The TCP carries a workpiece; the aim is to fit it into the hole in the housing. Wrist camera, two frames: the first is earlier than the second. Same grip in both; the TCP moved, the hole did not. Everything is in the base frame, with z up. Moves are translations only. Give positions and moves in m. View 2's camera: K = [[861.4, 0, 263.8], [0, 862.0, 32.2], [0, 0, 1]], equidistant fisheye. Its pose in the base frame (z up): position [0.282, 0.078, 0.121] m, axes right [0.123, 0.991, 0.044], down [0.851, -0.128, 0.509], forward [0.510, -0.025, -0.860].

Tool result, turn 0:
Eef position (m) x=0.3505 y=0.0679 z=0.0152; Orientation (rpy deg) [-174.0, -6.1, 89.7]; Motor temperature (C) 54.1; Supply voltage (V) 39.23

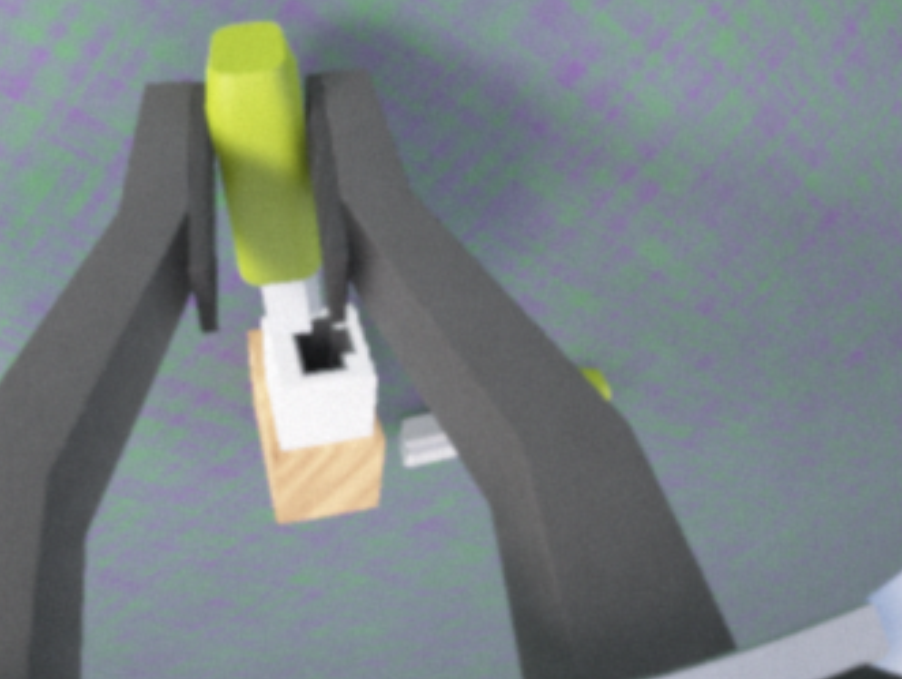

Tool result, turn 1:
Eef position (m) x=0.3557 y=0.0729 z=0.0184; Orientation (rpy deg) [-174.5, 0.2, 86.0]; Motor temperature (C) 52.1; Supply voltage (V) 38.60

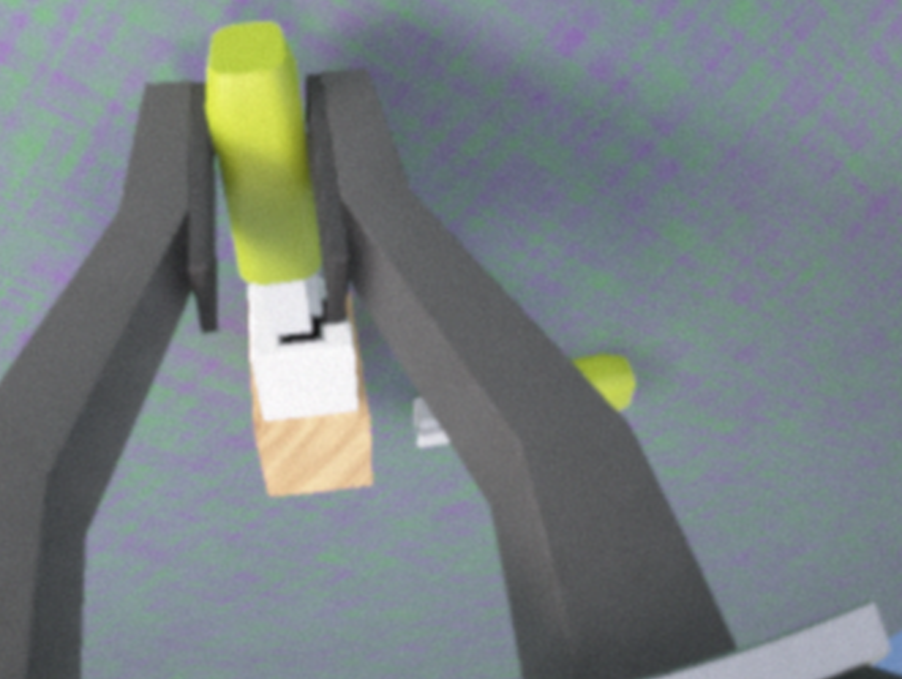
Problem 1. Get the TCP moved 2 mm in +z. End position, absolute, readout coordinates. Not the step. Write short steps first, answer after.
Now at x=0.3557 y=0.0729 z=0.0184
Move by x=0.0000 y=0.0000 z=0.0020
x: 0.3557 + 0.0000 = 0.3557
y: 0.0729 + 0.0000 = 0.0729
z: 0.0184 + 0.0020 = 0.0204
So: x=0.3557 y=0.0729 z=0.0204
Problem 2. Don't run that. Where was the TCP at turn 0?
x=0.3505 y=0.0679 z=0.0152
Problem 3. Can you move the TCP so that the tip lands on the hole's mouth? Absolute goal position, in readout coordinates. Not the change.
x=0.3580 y=0.0744 z=0.0183
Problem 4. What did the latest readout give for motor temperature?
52.1 C
